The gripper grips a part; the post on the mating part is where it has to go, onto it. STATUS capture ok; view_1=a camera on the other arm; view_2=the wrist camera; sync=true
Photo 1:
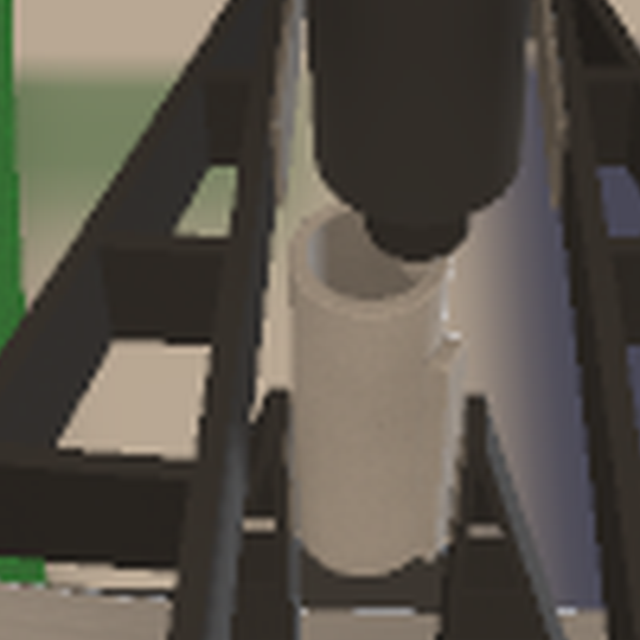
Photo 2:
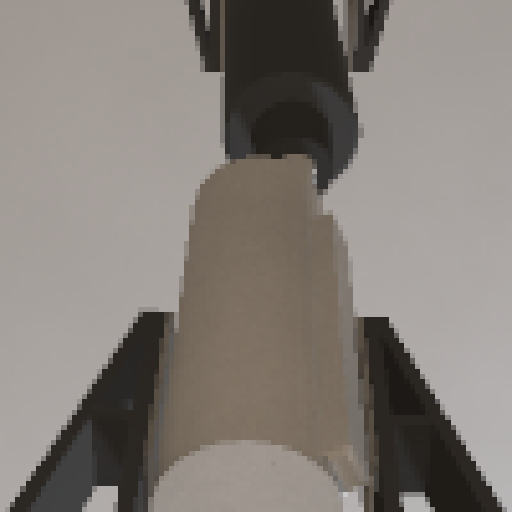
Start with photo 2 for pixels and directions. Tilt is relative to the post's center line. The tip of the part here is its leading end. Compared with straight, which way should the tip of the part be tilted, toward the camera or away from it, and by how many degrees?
Toward the camera, 2°
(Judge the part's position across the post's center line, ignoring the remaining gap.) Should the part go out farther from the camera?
No
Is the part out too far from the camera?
Yes
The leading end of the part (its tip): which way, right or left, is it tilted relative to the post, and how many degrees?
Right, 2°
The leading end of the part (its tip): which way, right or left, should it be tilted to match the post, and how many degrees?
Left, 2°
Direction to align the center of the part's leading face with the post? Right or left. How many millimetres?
5 mm right
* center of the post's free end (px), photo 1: (418, 265)
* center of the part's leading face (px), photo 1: (369, 253)
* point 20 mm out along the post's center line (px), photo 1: (418, 378)
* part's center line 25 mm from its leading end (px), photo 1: (366, 396)
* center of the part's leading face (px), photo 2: (258, 213)
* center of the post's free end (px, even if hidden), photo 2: (297, 198)
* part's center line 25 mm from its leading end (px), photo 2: (253, 328)
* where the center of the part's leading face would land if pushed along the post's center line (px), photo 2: (258, 211)
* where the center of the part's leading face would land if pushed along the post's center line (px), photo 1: (369, 250)
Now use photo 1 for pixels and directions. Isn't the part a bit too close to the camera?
No
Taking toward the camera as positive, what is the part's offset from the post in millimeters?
-2 mm
